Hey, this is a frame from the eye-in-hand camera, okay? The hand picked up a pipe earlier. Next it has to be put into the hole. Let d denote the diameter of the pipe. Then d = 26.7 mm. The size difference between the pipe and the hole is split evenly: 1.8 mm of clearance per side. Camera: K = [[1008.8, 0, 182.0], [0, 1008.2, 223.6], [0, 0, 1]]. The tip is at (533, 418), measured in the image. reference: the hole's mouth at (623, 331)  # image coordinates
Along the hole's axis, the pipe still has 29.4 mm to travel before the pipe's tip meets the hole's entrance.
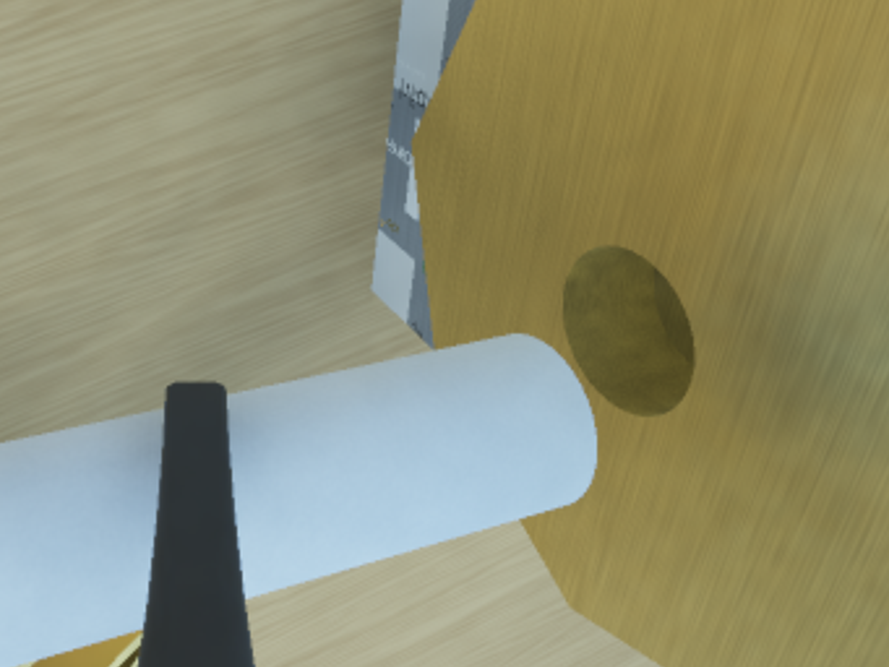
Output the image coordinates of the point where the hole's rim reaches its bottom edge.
(657, 415)
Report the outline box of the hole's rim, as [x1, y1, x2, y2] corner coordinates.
[563, 246, 694, 416]
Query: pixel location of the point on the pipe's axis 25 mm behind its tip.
(395, 453)
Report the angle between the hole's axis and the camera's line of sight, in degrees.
49.9°
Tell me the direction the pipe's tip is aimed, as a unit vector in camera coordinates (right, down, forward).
[0.93, -0.14, 0.35]
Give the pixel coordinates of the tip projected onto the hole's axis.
(482, 370)
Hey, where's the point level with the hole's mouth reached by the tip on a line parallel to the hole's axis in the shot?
(679, 374)
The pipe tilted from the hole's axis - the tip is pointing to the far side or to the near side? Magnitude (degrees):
Far side, 2.4°
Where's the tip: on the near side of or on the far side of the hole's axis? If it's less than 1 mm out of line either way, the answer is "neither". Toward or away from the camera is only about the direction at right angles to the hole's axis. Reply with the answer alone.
Near side
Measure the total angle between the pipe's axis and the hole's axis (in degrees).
3.4°
